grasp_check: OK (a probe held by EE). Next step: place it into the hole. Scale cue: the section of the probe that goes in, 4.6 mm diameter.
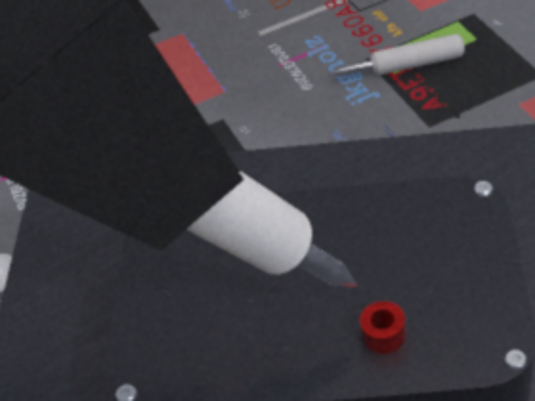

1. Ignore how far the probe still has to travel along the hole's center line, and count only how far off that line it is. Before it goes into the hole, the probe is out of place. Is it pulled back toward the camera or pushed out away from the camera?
Pulled back
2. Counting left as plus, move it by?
-5 mm
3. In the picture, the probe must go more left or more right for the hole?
More right
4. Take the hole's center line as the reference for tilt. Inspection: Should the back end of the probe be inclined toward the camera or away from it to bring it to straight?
The back end should be inclined 14° away from the camera.
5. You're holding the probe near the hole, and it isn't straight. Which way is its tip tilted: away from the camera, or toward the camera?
away
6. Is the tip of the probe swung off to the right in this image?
Yes.
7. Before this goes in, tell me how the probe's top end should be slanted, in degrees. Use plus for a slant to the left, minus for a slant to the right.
-26°
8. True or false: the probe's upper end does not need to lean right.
false
